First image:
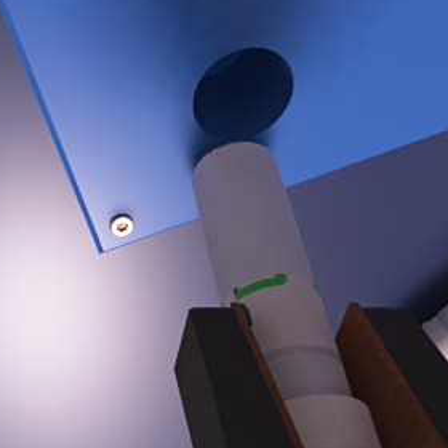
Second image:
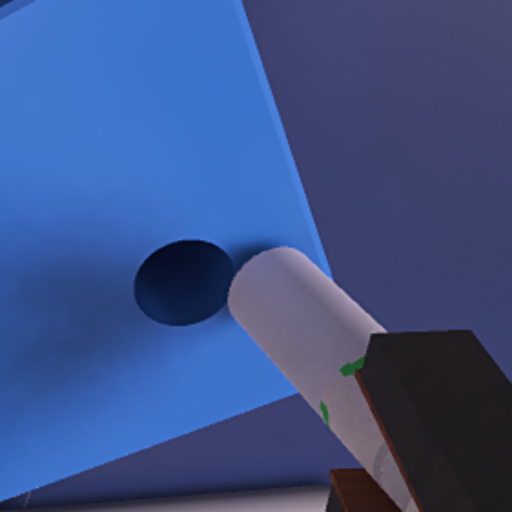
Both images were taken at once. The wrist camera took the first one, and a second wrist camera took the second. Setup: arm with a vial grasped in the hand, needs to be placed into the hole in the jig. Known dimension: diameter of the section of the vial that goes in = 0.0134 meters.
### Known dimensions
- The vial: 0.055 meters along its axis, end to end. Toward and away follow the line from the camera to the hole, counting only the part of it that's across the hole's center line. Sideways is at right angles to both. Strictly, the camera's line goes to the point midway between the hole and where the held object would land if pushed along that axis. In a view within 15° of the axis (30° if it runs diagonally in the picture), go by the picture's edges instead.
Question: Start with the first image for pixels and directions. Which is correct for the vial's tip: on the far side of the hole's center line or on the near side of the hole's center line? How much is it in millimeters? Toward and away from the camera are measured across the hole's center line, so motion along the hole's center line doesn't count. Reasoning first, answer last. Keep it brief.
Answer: The first image: tip at (232, 168), hole at (242, 95)
The second image: tip at (266, 284), hole at (184, 284)
Let g be the gap along the axis, d the offset away from the first image's camera, and s the offset to the right in the first image
s ≈ -6.8 mm
In the first image it looks 9.0 mm out along the axis: 0.51 g + 0.86 d + 0.04 s = 9.0
In the second image it looks 3.6 mm out along the axis: 0.56 g - 0.28 d - 0.78 s = 3.6
Solving: g = 1.8 mm, d = 9.7 mm
Answer: 9.7 mm to the far side
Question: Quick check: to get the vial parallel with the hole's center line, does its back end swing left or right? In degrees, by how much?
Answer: 9° right
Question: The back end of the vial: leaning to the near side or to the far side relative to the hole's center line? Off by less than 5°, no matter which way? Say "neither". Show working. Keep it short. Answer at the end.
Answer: Tip at (232, 168)
50 mm back along its center line: (309, 443)
If it were straight, that would be at (345, 378)
The difference has a component of 57.5 px to the far side
At about 5.35 px/mm, that's 57.5 / 5.35 = 10.7 mm
Its back end leans asin(10.7 / 50) = 12° that way, so its tip points to the near side
Answer: far side
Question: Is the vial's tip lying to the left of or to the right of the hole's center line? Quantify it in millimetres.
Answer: 6.8 mm left
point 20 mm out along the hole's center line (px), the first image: (283, 158)
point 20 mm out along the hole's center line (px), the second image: (207, 363)
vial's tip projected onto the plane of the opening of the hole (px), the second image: (263, 277)
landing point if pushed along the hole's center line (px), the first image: (229, 163)
